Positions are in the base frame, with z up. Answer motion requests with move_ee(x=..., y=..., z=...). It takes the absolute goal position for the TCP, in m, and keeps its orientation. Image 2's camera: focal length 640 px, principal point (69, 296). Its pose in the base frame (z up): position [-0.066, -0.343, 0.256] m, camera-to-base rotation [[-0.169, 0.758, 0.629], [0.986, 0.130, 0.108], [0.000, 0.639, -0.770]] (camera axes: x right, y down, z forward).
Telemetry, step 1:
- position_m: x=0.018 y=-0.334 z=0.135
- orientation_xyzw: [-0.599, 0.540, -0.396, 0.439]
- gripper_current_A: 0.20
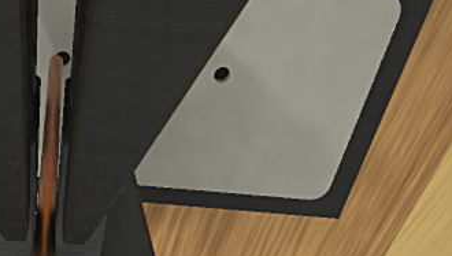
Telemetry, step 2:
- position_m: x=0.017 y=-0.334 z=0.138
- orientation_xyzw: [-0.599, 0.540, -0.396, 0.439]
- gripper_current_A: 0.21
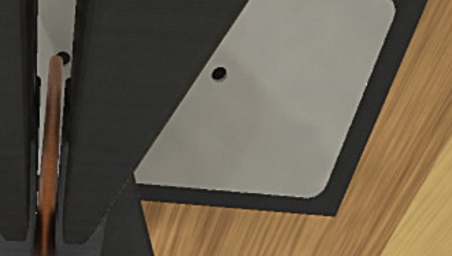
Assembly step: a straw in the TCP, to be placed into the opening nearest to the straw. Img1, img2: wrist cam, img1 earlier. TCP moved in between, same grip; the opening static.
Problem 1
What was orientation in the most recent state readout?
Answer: [-0.599, 0.540, -0.396, 0.439]
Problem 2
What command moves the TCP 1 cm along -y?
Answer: move_ee(x=0.017, y=-0.344, z=0.138)
